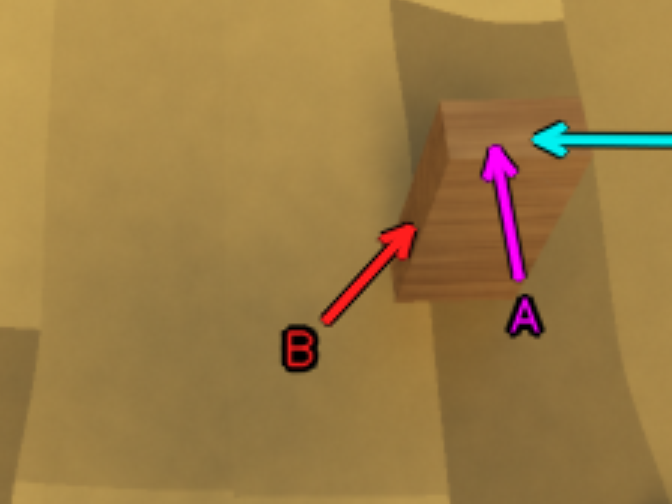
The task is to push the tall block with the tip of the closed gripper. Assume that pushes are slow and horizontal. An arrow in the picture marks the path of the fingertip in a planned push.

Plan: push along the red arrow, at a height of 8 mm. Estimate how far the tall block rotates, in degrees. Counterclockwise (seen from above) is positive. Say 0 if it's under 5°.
-23
